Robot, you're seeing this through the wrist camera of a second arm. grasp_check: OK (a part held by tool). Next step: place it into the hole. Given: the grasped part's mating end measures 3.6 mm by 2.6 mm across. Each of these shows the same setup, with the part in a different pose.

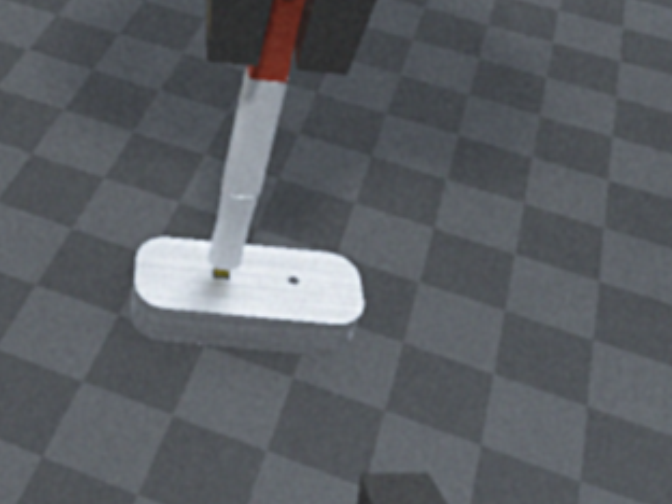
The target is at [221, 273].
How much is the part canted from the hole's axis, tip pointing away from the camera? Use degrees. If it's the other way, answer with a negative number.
0
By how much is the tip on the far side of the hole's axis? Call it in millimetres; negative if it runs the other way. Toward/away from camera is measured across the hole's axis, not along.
0
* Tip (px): [221, 273]
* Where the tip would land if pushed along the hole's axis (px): [221, 273]

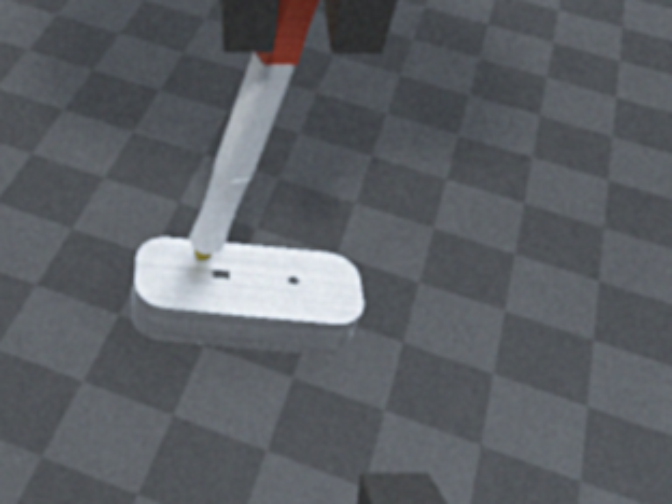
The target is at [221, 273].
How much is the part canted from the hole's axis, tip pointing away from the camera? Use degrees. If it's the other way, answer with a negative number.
-3
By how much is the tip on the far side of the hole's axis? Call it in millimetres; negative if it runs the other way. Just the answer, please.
3
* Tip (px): [200, 257]
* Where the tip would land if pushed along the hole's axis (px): [200, 258]

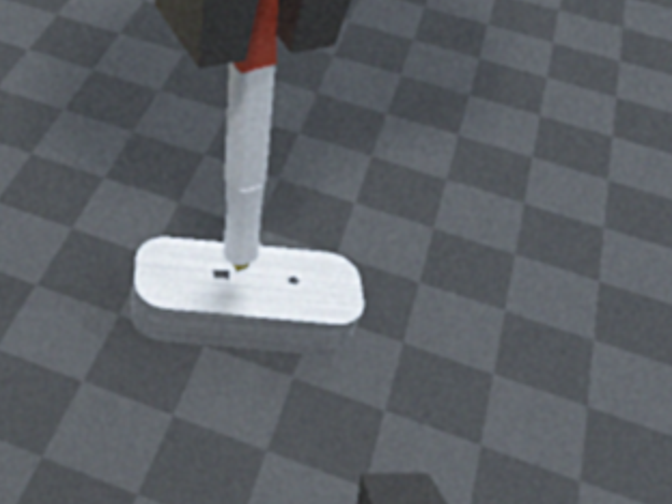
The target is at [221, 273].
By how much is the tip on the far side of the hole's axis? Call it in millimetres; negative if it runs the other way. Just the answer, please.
0
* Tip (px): [240, 268]
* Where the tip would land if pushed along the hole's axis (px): [237, 278]

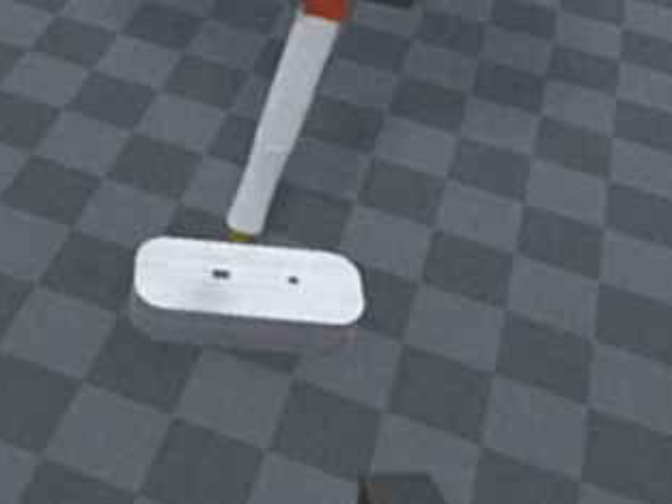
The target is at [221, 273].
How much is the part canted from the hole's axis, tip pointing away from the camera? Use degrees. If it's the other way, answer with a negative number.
-9
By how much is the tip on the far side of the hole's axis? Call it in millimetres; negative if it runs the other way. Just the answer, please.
3
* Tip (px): [238, 240]
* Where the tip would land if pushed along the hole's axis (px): [231, 267]

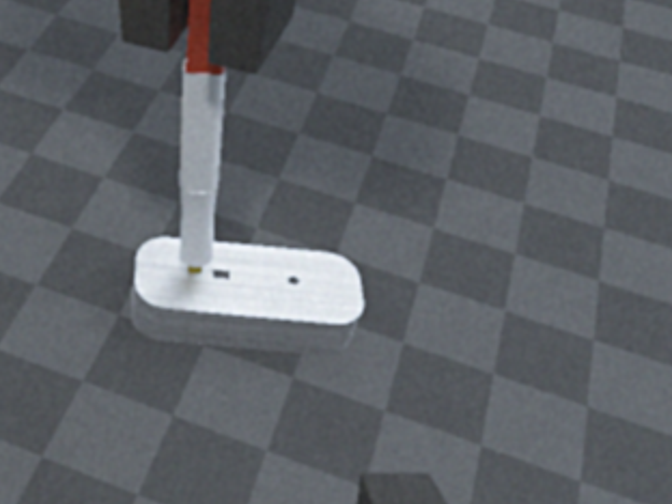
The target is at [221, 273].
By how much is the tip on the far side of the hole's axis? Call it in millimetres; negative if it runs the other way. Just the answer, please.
-1
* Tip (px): [194, 270]
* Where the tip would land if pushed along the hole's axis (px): [194, 272]

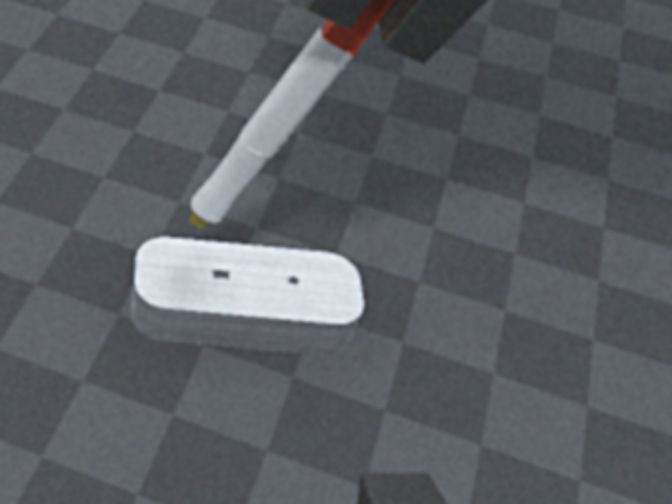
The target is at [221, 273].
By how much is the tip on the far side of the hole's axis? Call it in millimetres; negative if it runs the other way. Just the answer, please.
6
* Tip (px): [195, 222]
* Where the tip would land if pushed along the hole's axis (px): [191, 247]

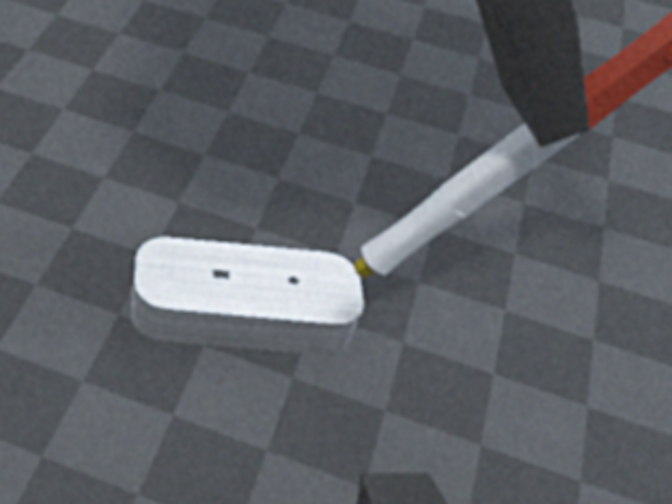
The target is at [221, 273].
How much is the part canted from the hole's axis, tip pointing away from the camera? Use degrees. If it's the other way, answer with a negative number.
-13
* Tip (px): [357, 272]
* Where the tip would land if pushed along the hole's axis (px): [350, 291]

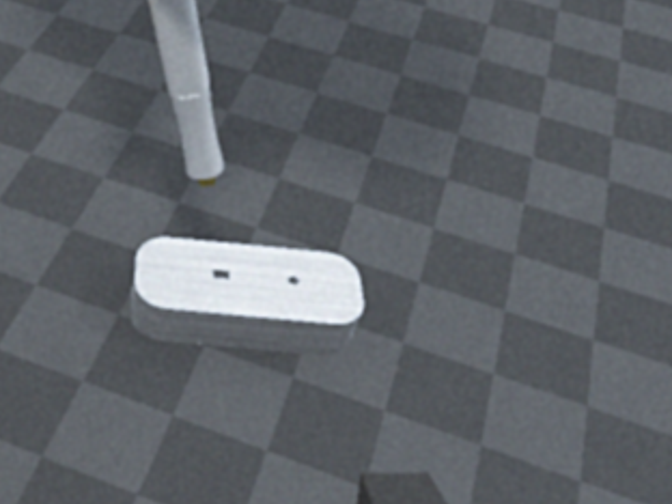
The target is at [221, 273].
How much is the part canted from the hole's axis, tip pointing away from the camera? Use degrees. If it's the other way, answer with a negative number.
5
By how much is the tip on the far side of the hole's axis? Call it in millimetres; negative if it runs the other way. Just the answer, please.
3
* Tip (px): [208, 183]
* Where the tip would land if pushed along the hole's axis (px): [193, 257]
